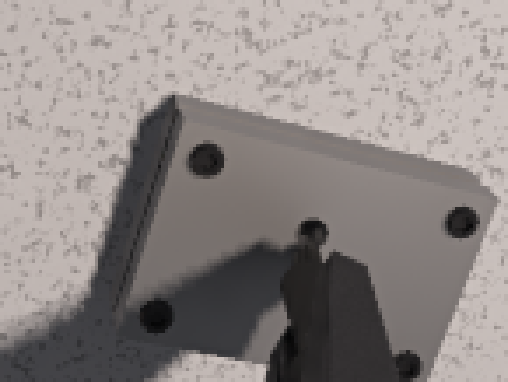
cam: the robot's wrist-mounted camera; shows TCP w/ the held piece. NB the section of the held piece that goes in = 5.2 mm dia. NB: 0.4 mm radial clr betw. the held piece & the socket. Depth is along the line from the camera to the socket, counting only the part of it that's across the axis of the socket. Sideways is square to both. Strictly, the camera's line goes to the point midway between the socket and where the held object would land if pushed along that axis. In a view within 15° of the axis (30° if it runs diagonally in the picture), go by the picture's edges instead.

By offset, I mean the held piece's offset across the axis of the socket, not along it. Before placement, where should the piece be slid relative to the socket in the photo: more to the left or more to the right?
It should be slid more to the right.

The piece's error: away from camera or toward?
Away from the camera.

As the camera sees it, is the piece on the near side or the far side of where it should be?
the far side

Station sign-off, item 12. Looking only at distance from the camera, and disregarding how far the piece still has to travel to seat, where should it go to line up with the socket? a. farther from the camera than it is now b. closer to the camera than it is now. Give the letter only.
b

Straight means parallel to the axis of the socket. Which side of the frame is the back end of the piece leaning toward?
Left
